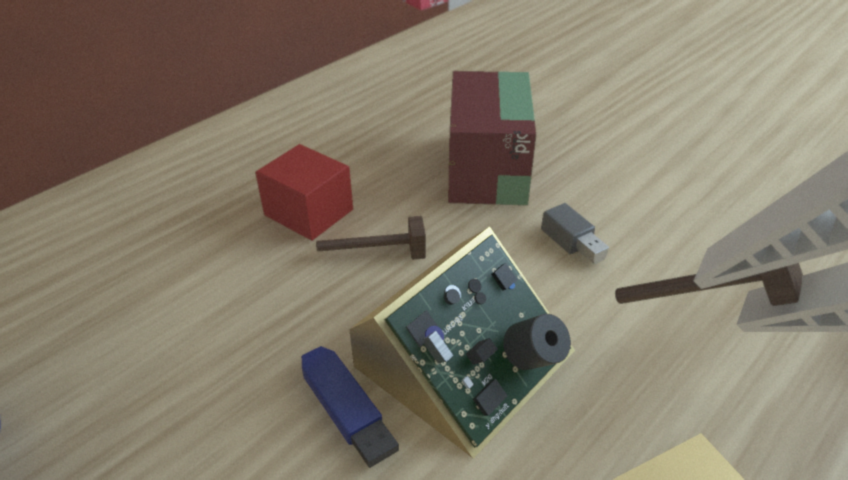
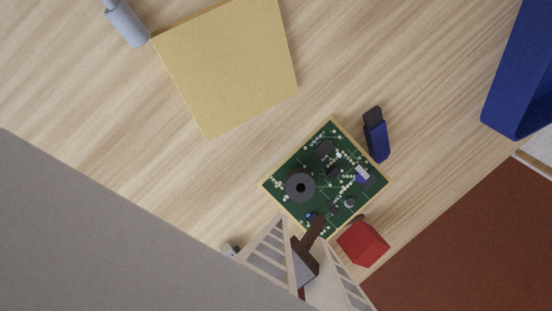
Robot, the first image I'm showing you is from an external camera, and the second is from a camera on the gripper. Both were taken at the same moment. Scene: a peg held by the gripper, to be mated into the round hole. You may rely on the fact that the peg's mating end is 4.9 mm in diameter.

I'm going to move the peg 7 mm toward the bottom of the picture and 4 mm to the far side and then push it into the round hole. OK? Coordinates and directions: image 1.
No. Swing the peg's rear end 7° toward the top of the picture and 19° to the near side, pivoting on its tip. Then make that move, and guide it straight in.
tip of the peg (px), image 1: (618, 296)
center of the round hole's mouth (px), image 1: (551, 338)
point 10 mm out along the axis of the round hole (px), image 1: (570, 333)
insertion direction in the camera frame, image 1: [-0.47, 0.29, 0.83]
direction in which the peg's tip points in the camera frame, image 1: [-0.75, 0.21, 0.62]
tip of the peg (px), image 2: (321, 219)
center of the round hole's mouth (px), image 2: (300, 187)
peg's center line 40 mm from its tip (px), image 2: (295, 258)
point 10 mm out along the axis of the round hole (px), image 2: (302, 192)
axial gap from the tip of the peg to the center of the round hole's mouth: 40 mm
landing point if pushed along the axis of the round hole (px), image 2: (312, 195)
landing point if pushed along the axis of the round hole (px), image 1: (536, 322)
